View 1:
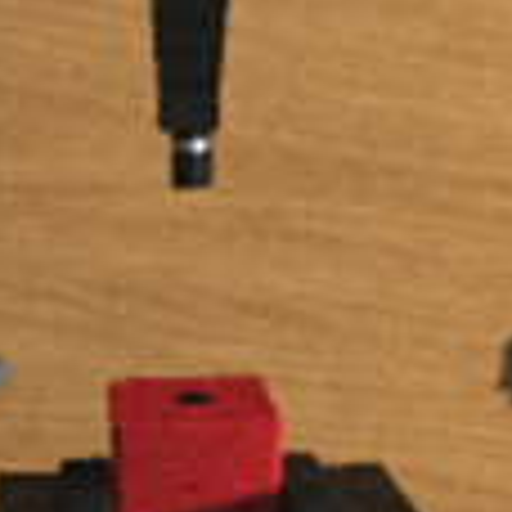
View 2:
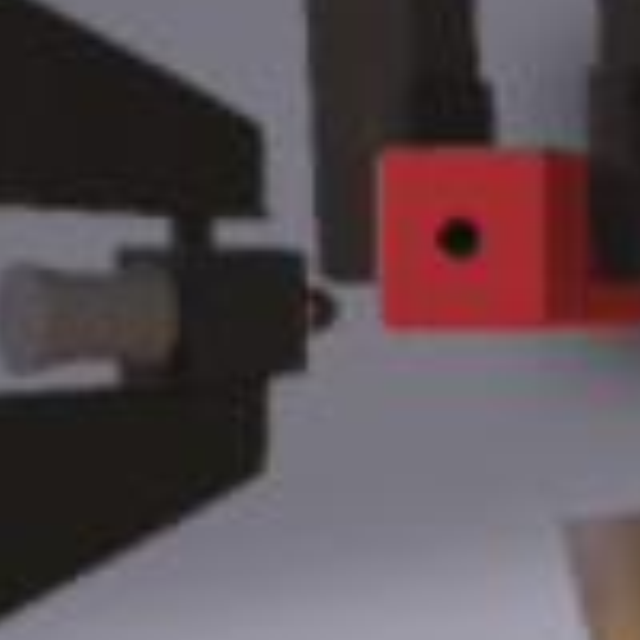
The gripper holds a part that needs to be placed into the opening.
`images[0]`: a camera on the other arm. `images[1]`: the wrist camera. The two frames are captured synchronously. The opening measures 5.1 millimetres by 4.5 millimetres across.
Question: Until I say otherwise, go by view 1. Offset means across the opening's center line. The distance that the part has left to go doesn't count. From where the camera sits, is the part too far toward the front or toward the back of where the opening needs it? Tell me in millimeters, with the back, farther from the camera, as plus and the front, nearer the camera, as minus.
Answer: +7 mm
